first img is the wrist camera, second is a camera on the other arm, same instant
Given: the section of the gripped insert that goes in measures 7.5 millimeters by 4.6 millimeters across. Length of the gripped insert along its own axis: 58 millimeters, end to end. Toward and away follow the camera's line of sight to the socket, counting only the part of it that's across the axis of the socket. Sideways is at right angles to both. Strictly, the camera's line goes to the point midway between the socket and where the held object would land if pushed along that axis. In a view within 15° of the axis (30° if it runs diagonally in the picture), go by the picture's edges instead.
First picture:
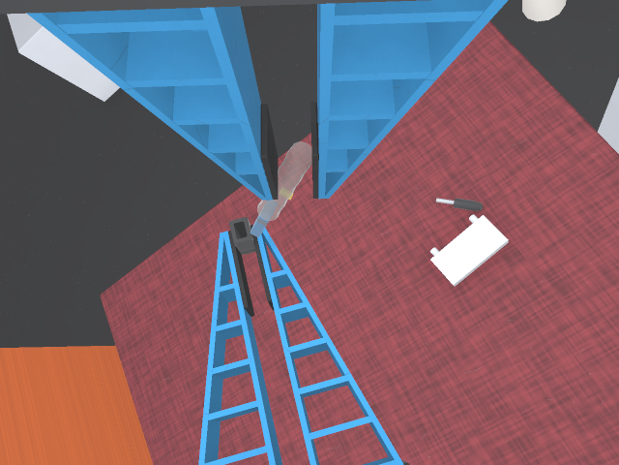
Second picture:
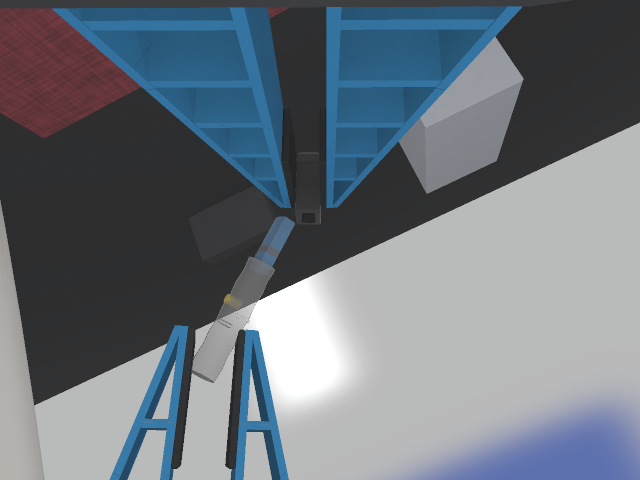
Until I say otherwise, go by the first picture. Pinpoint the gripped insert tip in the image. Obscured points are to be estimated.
(256, 229)

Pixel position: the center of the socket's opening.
(240, 230)

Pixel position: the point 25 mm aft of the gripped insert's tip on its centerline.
(274, 200)

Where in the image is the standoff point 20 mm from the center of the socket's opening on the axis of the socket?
(232, 216)

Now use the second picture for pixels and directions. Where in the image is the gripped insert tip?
(285, 219)

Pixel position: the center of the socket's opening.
(308, 217)

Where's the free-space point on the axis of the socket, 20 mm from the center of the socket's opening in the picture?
(307, 272)

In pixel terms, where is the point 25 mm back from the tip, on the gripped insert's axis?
(250, 284)

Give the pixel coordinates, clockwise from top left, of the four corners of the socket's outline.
(300, 212), (315, 212), (315, 222), (301, 222)

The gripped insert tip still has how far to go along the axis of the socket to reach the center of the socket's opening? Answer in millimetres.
2 mm

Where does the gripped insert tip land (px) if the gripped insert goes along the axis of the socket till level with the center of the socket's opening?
(286, 214)

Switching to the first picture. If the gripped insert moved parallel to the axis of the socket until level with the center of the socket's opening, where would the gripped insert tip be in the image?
(257, 230)

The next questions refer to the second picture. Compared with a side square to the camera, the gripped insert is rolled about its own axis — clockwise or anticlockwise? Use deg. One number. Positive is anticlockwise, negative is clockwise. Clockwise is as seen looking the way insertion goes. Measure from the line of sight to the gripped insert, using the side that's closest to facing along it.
-21

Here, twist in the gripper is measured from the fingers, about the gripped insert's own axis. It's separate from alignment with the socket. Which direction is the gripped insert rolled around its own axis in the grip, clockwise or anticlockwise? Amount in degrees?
19° clockwise

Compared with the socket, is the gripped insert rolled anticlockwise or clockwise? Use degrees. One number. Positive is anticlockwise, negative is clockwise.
-36

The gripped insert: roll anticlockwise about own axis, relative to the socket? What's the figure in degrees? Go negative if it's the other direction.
-36

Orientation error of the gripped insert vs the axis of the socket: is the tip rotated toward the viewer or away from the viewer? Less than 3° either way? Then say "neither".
Toward

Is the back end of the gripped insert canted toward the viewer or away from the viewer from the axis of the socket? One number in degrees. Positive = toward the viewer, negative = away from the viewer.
-10

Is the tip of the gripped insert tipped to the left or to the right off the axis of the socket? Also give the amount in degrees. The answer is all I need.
25° right

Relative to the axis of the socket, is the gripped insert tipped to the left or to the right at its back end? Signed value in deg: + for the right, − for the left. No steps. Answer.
-25

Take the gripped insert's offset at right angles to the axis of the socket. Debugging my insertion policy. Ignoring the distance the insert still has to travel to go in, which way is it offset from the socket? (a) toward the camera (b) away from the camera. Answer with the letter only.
a

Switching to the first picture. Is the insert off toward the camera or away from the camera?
toward the camera

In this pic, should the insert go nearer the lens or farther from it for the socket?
Farther

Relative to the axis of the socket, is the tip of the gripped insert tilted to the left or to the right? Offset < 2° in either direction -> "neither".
Left
